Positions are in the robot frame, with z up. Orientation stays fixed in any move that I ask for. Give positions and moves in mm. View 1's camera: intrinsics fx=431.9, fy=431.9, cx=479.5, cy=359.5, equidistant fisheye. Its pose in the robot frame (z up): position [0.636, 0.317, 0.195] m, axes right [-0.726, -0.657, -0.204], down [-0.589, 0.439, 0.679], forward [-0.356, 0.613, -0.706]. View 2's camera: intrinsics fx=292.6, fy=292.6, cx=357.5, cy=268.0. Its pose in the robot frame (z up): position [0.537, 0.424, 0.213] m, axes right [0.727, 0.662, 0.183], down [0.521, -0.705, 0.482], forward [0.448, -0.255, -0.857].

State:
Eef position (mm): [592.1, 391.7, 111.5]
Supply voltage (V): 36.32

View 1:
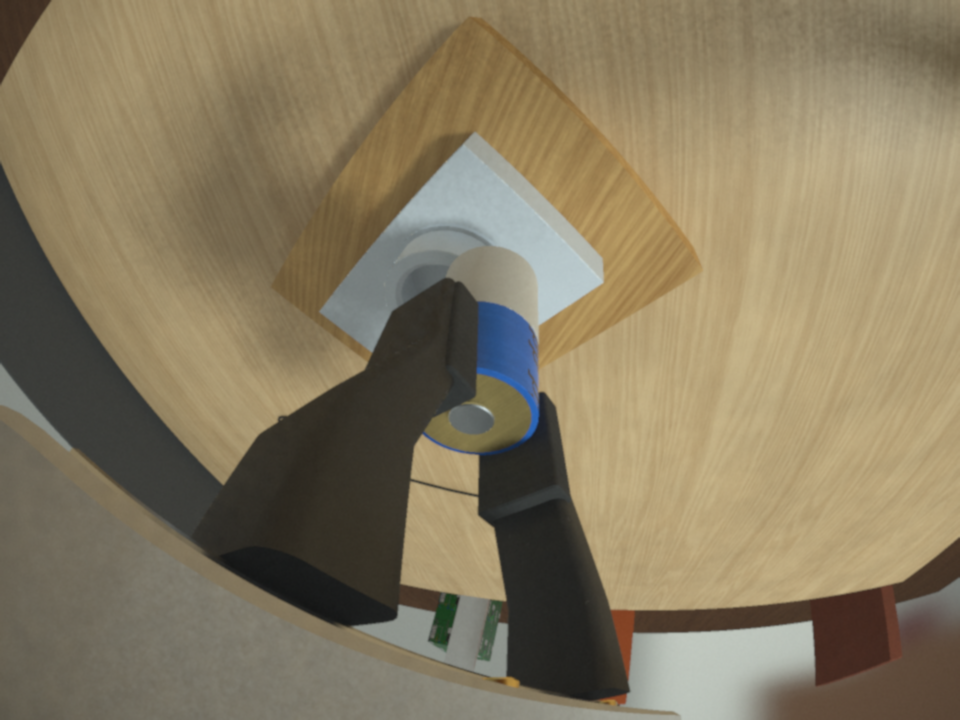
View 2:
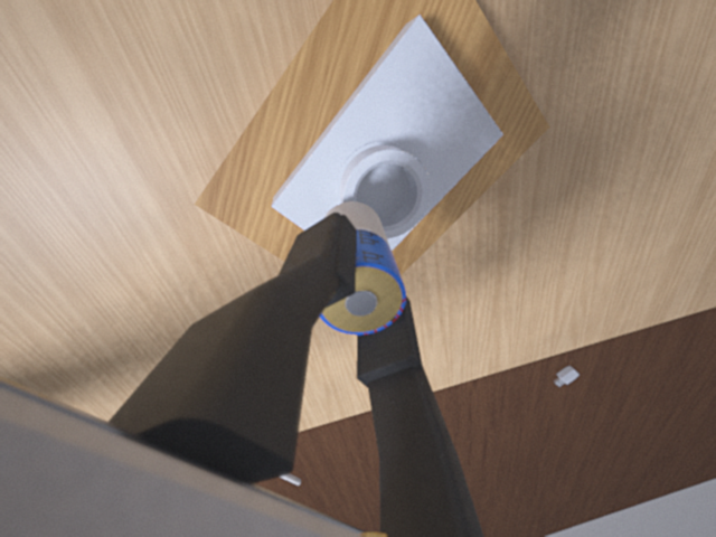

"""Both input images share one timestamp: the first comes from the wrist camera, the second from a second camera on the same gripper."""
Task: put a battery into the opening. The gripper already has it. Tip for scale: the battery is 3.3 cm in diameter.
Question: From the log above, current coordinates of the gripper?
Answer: [592.1, 391.7, 111.5]
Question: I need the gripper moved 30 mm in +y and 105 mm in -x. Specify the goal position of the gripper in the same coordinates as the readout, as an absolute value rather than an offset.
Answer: [487.1, 421.7, 111.5]
